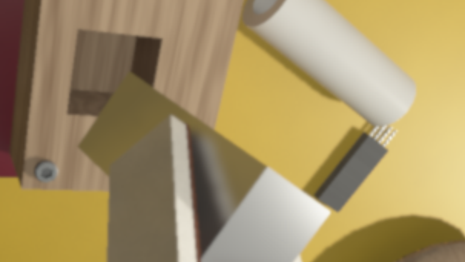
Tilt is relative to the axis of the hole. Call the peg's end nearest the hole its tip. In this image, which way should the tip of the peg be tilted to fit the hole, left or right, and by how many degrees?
Right, 10 degrees
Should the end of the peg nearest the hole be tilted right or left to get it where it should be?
right
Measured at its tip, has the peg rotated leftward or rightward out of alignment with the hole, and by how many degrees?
Leftward, 10°
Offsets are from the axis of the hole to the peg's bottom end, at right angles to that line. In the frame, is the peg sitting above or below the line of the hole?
Below
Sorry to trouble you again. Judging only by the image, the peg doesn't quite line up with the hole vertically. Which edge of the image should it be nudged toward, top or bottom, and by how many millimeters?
Top, 2 mm
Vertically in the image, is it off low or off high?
Low
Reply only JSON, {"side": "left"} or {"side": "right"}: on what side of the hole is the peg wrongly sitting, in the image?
{"side": "left"}
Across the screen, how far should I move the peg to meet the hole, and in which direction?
3 mm to the right
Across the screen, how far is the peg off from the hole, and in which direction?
3 mm to the left
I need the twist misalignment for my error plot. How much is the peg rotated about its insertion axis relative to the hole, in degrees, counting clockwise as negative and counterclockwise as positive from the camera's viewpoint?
-29°
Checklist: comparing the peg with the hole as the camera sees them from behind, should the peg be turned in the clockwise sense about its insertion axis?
No
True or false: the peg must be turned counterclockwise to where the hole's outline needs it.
True
